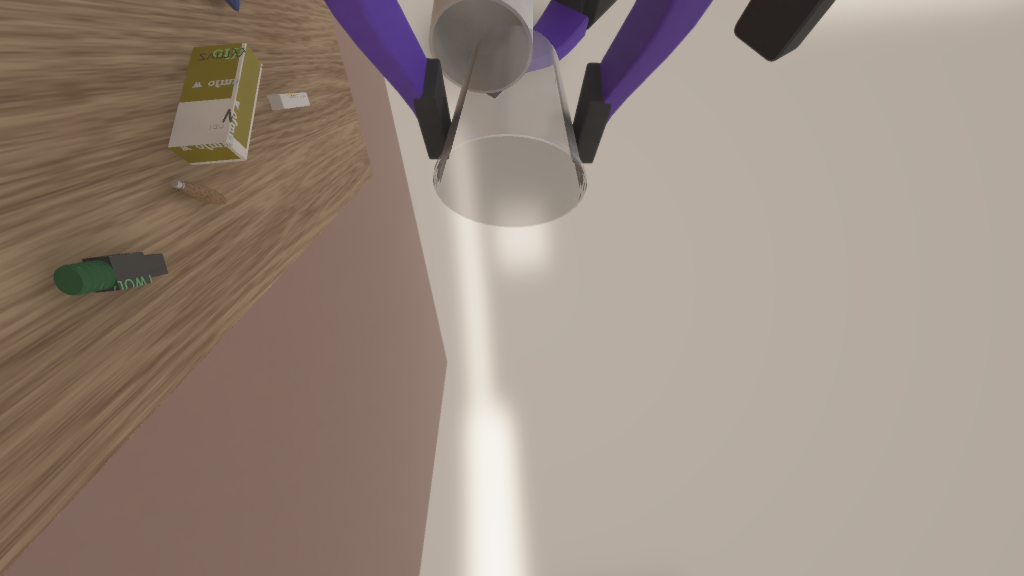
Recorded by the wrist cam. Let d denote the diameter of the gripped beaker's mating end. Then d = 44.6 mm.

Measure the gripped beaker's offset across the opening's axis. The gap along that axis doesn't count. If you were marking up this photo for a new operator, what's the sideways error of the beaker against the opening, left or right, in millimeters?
Right, 17.0 mm
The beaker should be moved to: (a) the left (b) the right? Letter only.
a
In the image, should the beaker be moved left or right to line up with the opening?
Left
